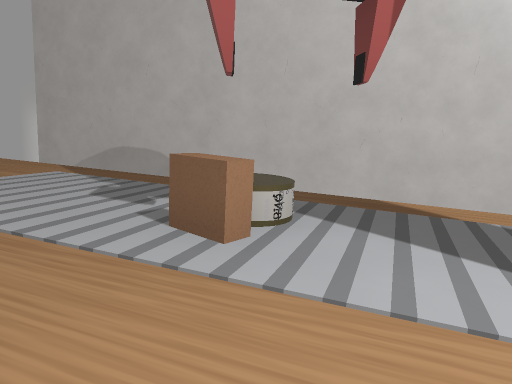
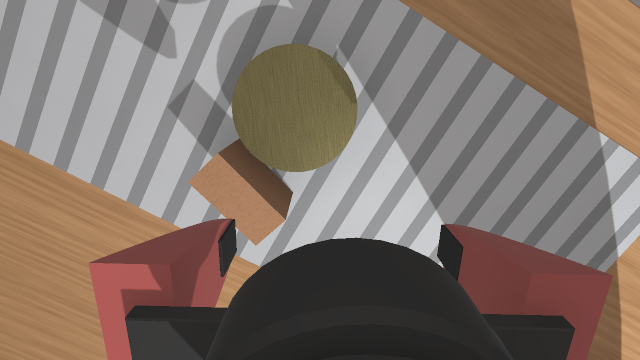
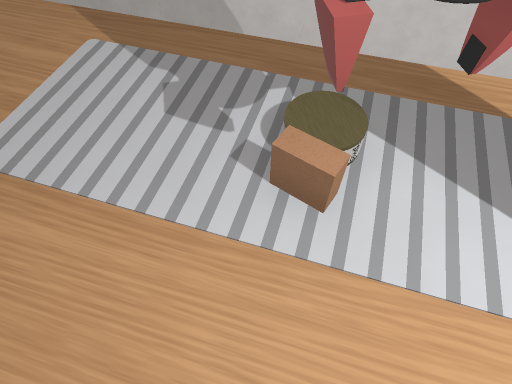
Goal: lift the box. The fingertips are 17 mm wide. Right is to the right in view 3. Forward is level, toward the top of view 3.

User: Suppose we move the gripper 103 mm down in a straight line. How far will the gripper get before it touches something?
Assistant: About 61 mm
